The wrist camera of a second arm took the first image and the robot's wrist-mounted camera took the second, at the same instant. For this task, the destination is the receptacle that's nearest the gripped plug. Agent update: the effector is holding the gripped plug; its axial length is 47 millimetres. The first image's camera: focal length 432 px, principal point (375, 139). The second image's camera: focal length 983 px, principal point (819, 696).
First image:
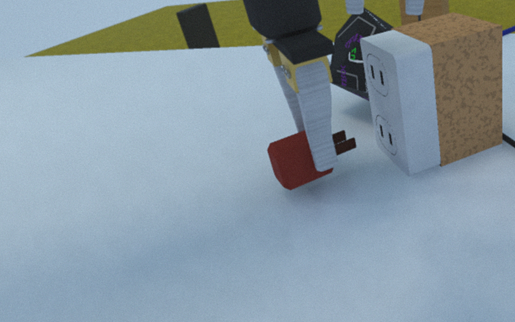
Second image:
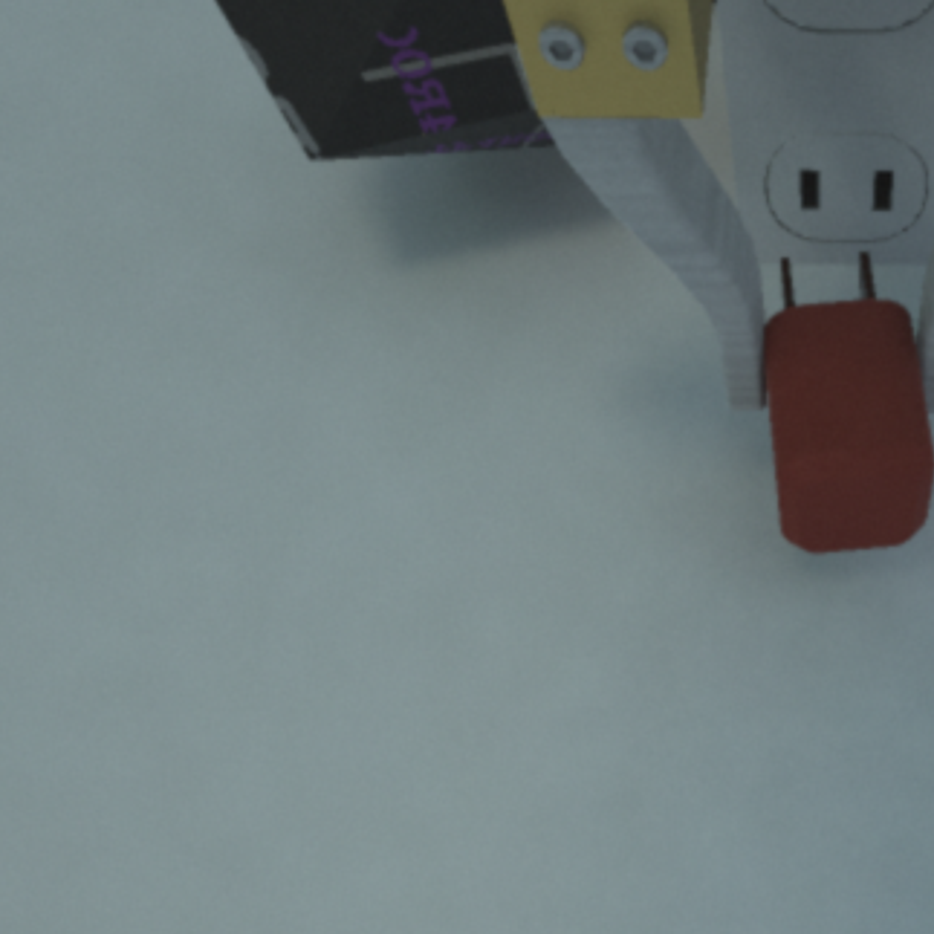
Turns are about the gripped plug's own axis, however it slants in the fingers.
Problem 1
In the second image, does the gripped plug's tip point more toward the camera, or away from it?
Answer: Away
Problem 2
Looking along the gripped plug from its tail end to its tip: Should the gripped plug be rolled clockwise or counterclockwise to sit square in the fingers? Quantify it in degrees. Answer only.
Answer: 0.0 degrees
